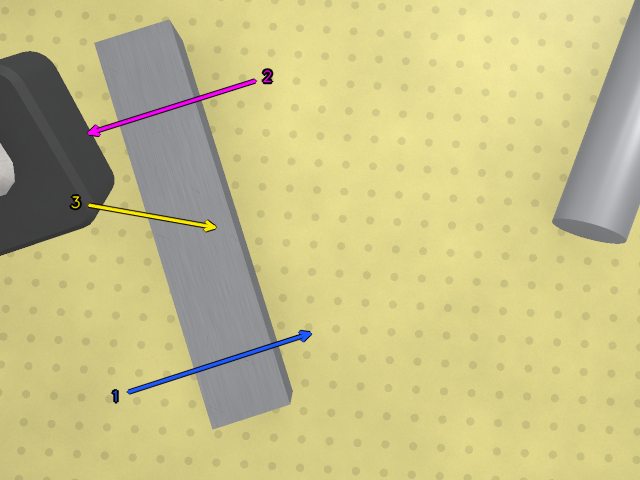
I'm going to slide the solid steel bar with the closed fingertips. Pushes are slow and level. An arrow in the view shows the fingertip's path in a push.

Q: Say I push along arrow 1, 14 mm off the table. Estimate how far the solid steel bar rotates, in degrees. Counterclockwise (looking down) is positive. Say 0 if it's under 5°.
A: 31
